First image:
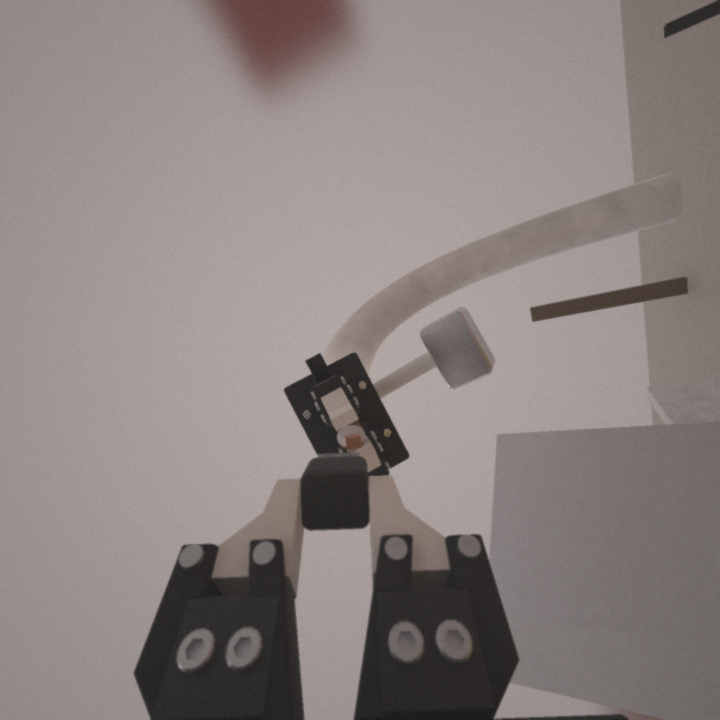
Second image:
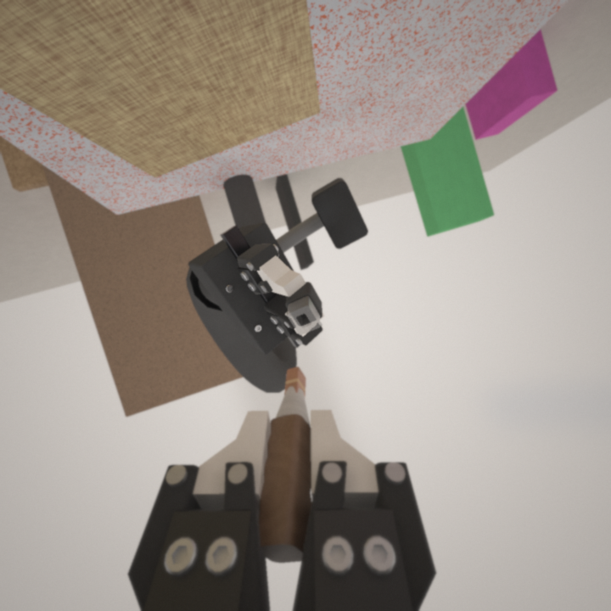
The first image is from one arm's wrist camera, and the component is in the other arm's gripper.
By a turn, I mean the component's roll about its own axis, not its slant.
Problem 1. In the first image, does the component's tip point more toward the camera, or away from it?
Toward
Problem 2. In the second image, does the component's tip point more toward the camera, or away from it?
Away
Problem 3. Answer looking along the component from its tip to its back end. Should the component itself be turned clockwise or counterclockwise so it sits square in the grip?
Counterclockwise
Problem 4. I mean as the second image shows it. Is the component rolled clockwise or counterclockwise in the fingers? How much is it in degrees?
Counterclockwise, 22°
